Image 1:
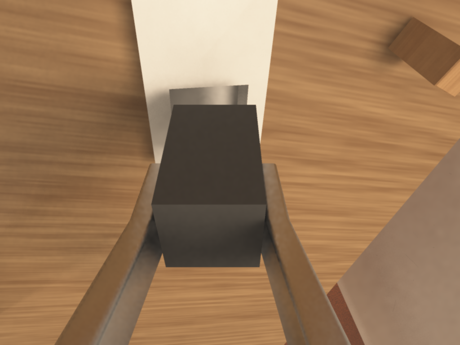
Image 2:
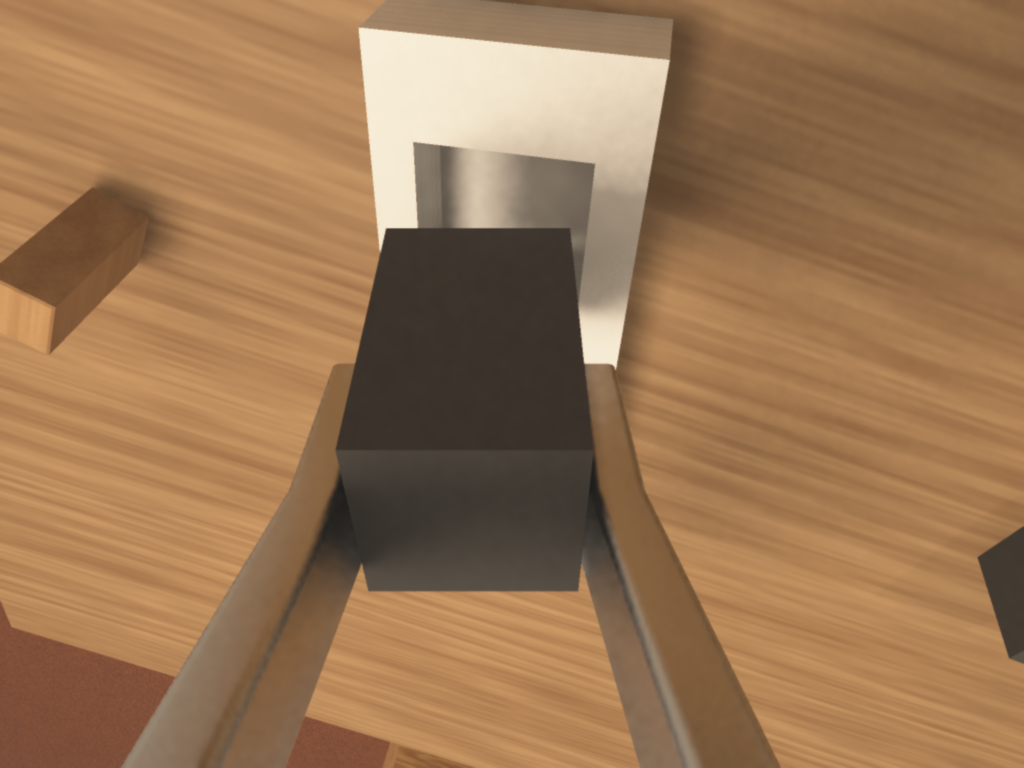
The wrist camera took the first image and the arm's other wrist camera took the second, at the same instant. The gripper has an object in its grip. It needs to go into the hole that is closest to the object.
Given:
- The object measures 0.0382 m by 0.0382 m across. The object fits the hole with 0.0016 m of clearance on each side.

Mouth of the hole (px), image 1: (209, 120)
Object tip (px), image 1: (215, 137)
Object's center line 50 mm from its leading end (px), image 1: (212, 214)
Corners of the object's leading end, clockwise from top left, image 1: (173, 104), (256, 104), (252, 166), (181, 166)
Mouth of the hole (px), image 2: (500, 233)
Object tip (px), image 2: (480, 302)
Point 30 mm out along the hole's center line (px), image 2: (473, 306)
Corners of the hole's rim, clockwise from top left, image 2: (412, 141), (595, 163), (577, 313), (421, 291)
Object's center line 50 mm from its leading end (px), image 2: (472, 473)
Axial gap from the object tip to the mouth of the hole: 22.2 mm
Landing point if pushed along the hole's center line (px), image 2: (499, 249)
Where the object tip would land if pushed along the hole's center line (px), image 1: (209, 113)

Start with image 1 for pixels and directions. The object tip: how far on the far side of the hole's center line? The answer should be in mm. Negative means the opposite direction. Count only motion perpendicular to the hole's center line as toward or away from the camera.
-4.5

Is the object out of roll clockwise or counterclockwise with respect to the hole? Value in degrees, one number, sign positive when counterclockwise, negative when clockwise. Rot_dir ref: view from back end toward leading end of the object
+2

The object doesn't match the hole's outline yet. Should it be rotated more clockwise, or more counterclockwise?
It should be rotated more clockwise.

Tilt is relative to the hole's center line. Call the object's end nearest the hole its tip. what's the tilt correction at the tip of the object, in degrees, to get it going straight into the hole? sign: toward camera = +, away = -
+2°

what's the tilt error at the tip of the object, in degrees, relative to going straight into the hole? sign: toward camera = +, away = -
-2°

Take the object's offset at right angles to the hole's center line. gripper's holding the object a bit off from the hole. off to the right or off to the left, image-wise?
to the right

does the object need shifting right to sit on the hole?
no

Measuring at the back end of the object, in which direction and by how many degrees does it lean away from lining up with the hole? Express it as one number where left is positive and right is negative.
+10°

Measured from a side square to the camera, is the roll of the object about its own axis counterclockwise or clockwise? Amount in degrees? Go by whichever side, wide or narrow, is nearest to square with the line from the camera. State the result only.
Counterclockwise, 4 deg

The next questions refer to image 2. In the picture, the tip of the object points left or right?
left

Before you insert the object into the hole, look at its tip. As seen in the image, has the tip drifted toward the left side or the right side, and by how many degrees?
The left side, 10 degrees
